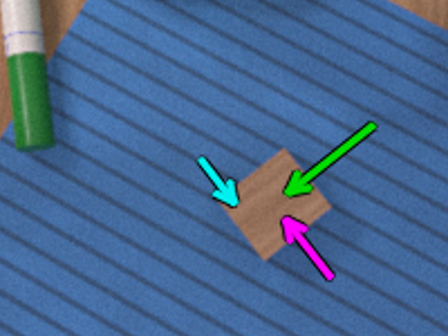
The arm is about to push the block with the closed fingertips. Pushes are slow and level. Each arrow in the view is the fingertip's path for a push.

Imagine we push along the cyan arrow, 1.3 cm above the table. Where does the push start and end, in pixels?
From (201, 160) to (233, 202)

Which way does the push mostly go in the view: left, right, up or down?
down

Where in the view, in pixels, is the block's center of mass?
(274, 204)

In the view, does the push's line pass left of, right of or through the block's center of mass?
Left of it

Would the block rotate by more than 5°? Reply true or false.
true
